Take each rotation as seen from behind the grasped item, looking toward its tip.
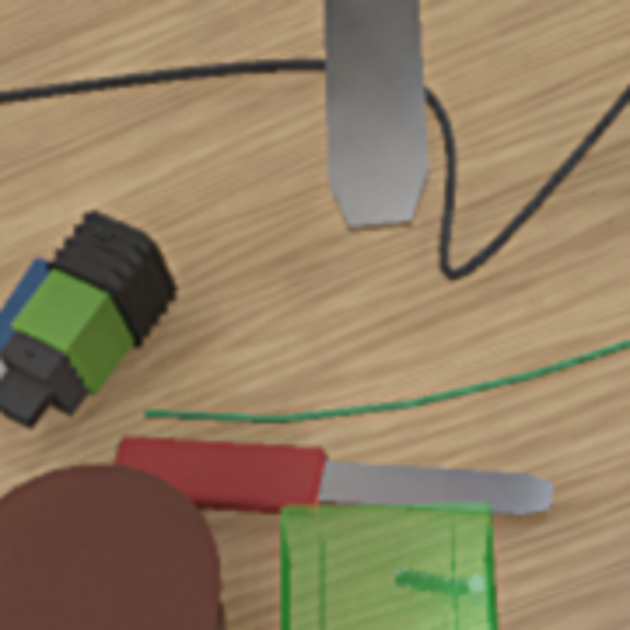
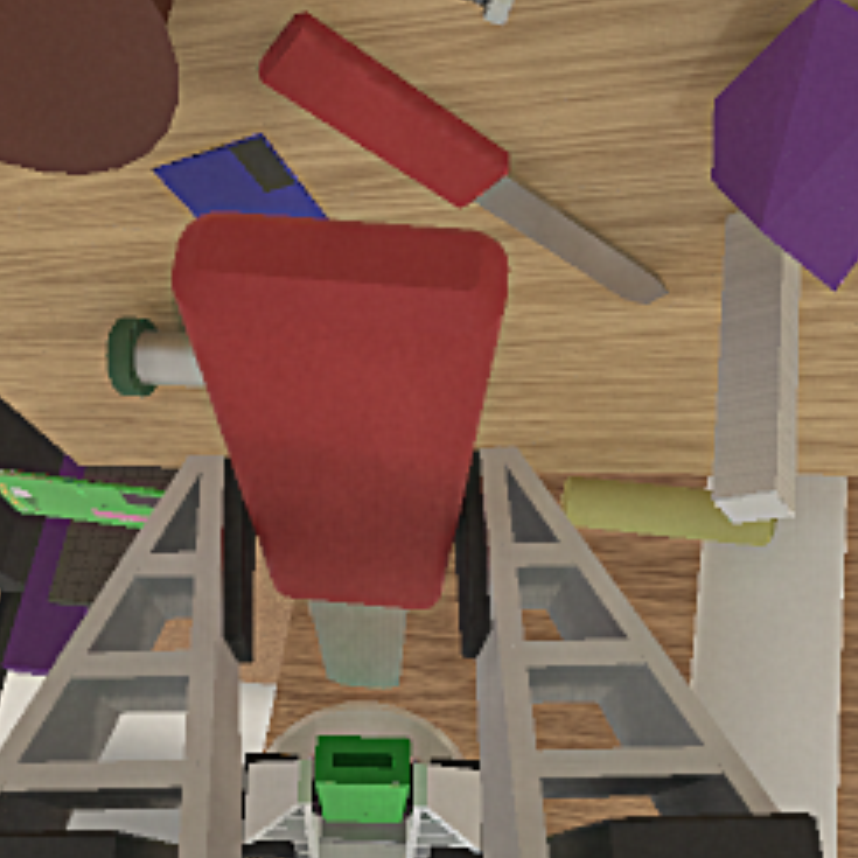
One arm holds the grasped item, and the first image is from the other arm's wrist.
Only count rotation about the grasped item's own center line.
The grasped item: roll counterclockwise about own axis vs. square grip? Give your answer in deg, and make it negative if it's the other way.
-7
